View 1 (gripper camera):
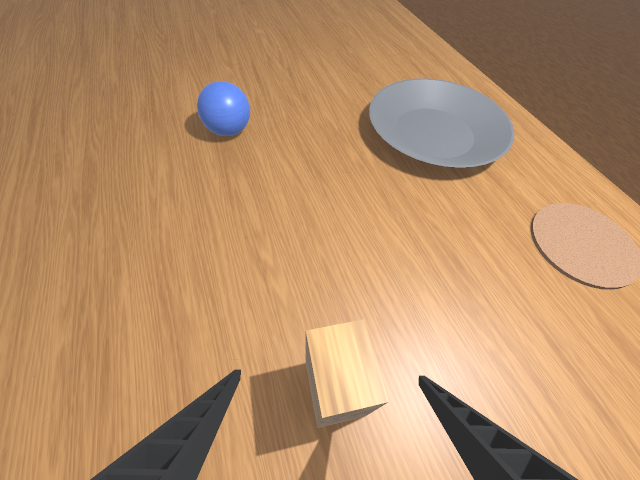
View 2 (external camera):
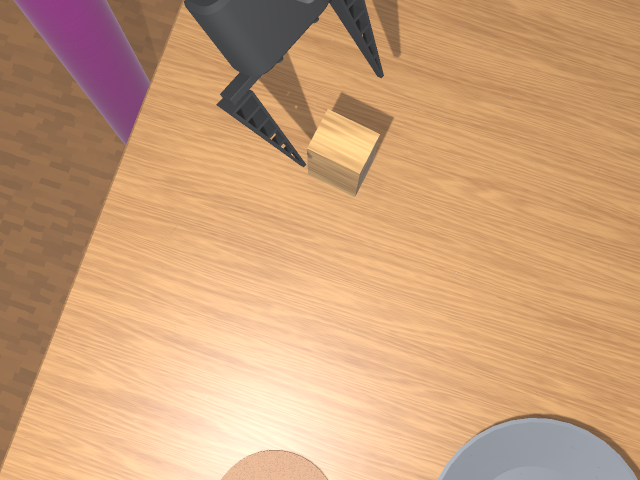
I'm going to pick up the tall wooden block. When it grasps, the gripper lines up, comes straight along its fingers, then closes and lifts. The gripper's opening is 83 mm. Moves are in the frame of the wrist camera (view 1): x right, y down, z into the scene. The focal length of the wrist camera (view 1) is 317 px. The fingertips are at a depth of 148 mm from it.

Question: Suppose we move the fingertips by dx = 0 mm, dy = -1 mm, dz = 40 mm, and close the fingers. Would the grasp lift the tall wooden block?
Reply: Yes
